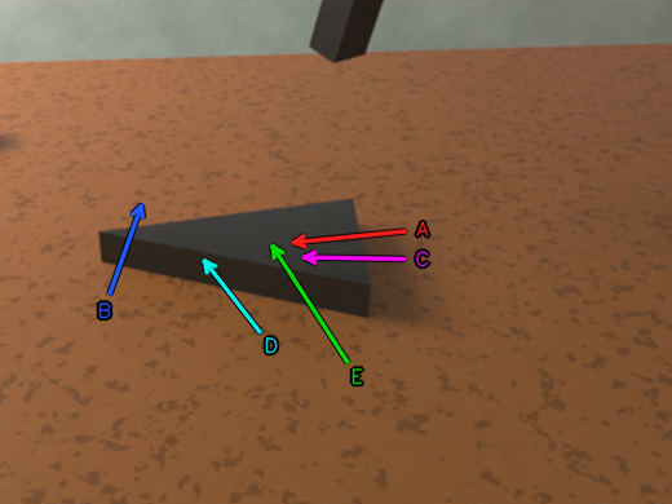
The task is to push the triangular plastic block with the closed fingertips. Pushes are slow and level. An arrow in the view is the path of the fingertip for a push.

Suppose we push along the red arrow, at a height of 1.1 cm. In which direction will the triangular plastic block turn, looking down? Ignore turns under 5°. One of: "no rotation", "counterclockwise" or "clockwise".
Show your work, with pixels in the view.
The push goes from (405, 231) to (293, 242).
In the view, it goes mostly left.
The center of mass is at (272, 250). Projected to the push's height, it's at (272, 245).
The push's line passes through the center of mass.
Pushing left, through the center of mass, slides it with almost no turn.
Answer: no rotation
